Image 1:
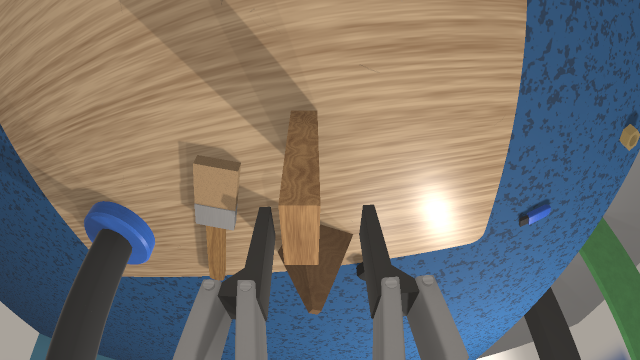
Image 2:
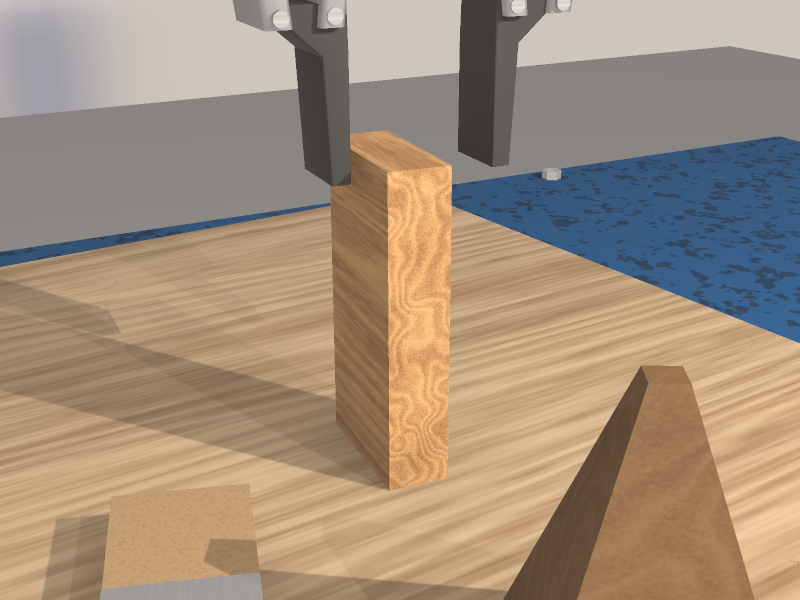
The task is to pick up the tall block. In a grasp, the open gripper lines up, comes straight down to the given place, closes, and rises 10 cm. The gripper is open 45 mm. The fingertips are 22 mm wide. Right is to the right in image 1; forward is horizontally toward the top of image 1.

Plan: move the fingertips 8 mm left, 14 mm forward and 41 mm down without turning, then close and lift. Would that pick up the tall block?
Yes

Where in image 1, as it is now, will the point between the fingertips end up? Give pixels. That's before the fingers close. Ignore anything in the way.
(302, 153)

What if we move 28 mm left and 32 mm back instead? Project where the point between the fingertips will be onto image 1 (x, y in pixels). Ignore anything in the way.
(270, 258)

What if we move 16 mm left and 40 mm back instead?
(290, 265)

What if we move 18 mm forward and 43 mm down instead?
(315, 145)

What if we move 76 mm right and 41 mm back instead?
(435, 260)
